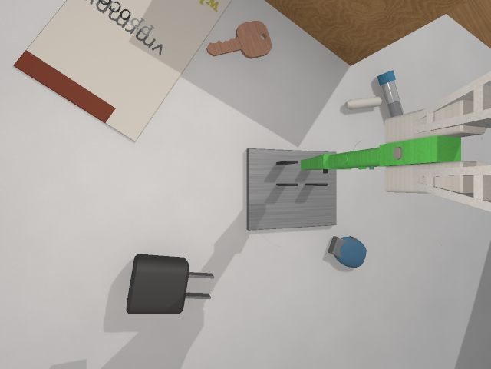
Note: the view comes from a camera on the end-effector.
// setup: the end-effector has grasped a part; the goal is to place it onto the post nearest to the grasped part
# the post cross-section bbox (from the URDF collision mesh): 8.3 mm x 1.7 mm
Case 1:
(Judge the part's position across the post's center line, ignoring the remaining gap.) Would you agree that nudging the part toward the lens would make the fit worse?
No
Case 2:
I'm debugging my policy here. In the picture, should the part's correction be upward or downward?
Upward
